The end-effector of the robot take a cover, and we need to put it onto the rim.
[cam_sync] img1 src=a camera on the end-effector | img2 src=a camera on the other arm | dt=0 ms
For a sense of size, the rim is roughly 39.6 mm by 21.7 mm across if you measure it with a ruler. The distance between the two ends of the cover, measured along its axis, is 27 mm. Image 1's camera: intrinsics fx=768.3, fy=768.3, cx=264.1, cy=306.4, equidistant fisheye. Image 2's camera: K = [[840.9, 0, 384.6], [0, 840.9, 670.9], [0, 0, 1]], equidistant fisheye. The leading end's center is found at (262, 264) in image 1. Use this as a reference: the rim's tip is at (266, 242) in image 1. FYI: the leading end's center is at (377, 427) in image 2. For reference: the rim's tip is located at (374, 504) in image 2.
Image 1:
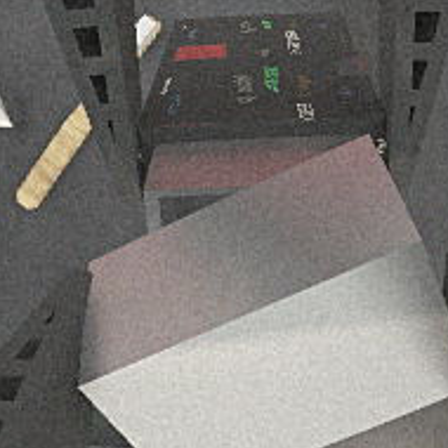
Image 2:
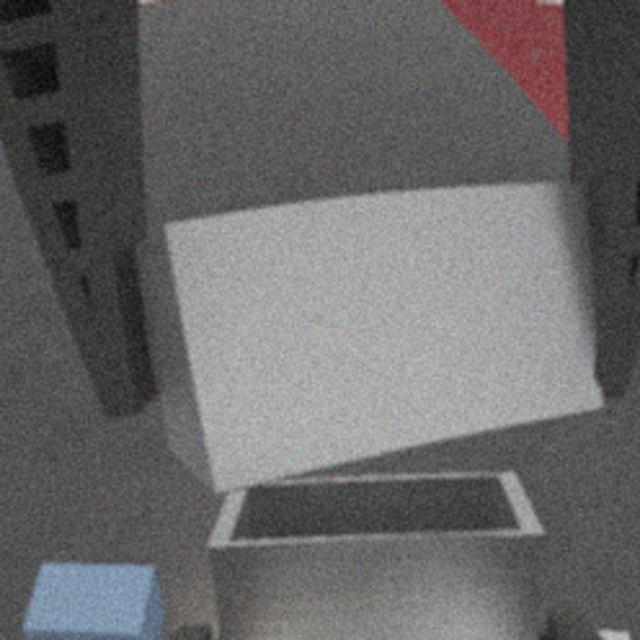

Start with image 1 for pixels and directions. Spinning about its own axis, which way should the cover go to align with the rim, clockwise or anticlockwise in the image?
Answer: It should go clockwise.
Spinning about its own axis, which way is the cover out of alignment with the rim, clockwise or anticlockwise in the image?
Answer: It's out anticlockwise.
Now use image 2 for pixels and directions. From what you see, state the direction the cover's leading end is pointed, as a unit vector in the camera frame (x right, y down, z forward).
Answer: [0.13, 0.87, 0.47]
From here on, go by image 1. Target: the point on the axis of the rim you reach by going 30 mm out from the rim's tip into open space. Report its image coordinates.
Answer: (270, 354)
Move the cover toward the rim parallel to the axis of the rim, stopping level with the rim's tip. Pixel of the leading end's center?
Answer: (262, 229)
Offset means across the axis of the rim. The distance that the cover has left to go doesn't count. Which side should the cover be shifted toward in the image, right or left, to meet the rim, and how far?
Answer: Right, 0.7 mm
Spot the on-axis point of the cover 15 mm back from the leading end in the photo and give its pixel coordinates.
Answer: (275, 328)
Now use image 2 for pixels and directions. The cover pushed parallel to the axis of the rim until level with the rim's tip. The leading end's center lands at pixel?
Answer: (380, 512)
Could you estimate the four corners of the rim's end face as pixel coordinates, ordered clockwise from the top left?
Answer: (232, 483), (514, 472), (544, 534), (207, 547)
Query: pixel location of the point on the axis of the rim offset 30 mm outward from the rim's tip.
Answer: (365, 269)
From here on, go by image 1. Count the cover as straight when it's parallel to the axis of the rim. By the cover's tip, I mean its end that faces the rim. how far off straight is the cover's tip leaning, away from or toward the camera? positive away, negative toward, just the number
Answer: -5°
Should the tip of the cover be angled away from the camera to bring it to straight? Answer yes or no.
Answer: yes
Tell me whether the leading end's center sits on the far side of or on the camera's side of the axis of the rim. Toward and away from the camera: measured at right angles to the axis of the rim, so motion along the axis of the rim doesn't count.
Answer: camera's side
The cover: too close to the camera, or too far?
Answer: Too close
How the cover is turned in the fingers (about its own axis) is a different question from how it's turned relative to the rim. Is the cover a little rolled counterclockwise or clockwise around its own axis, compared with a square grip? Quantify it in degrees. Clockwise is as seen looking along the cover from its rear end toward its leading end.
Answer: 22° counterclockwise
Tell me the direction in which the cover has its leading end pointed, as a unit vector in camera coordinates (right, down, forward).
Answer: [-0.12, -0.64, 0.76]
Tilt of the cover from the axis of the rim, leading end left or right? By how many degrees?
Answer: 6° left
